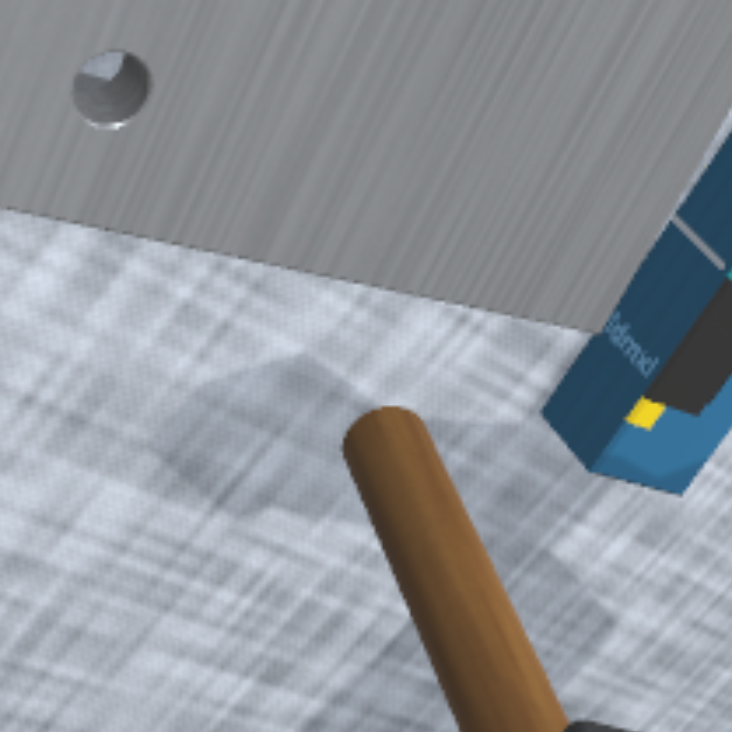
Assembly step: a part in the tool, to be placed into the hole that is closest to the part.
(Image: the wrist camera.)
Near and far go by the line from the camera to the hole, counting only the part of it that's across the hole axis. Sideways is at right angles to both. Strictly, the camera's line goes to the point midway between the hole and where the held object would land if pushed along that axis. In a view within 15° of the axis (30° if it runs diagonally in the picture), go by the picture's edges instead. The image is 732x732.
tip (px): (384, 442)
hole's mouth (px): (112, 90)
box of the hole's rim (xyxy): [73, 53, 150, 125]
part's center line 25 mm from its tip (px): (499, 695)
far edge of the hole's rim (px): (132, 117)
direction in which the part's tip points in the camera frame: [-0.34, -0.65, 0.68]
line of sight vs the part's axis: 40°
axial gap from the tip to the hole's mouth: 47.4 mm

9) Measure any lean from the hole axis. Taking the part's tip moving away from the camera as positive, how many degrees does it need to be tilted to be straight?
-9°

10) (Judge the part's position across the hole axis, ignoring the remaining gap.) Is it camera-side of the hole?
No.

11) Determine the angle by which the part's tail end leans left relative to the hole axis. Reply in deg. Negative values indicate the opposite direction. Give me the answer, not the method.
8

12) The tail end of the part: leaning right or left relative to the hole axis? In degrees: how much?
left, 8°
